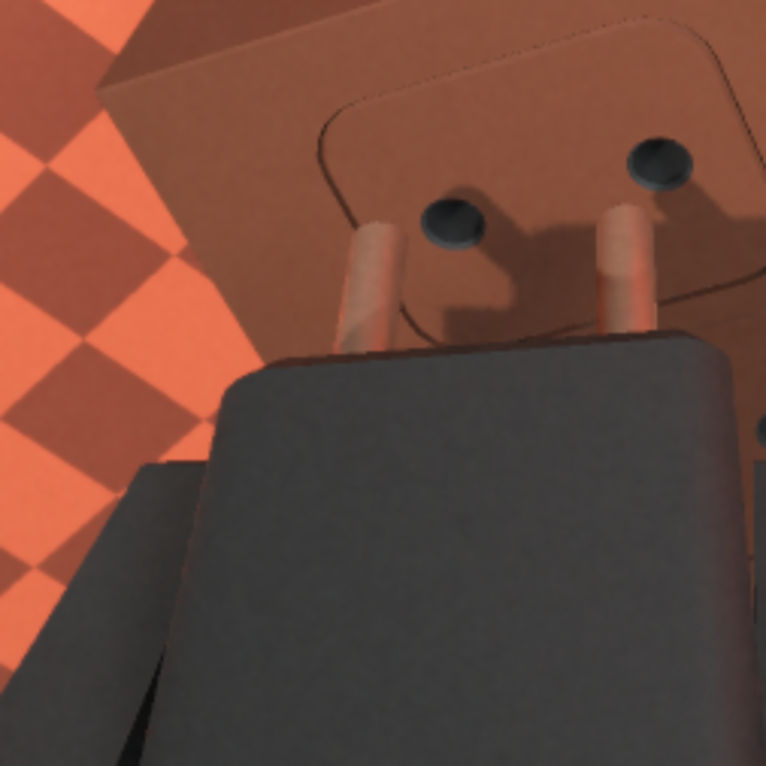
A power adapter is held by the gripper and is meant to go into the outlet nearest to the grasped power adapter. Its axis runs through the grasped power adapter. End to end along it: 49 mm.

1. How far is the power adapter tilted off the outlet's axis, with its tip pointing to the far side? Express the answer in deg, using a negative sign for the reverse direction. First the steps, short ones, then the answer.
If it were straight, the power adapter would be seen about 42° from end-on
It's seen about 51° from end-on
Its tail end leans 51 - 42 = 9° to the far side, so its tip points to the near side
Answer: -9

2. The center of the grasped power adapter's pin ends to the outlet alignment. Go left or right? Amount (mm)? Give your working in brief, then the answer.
Tip at (503, 226), outlet at (555, 194)
Gap along the axis ≈ 8.5 mm
Pushed straight in, it lands at (520, 155)
Its miss has a component of 42.8 px left
Scale that way ≈ 11.9 px/mm
Offset = 42.8 / 11.9 = 3.6 mm
Answer: 3.6 mm right

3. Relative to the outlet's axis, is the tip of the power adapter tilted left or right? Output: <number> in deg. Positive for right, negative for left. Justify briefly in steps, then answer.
Tip at (503, 226)
30 mm back along its center line: (480, 623)
If it were straight, that would be at (422, 573)
The difference has a component of 67.9 px right
At about 16.35 px/mm, that's 67.9 / 16.35 = 4.2 mm
Its tail end leans asin(4.2 / 30) = 8° that way, so its tip points left
Answer: -8

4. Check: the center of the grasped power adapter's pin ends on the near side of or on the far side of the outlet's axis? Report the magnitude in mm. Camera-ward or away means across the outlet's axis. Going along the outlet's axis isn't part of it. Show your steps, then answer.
Tip at (503, 226), outlet at (555, 194)
Gap along the axis ≈ 8.5 mm
Pushed straight in, it lands at (520, 155)
Its miss has a component of 32.1 px to the near side
Scale that way ≈ 9.57 px/mm
Offset = 32.1 / 9.57 = 3.4 mm
Answer: 3.4 mm to the near side

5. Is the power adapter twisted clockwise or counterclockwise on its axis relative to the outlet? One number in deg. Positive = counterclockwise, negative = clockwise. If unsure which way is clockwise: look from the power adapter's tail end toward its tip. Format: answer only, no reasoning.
-20
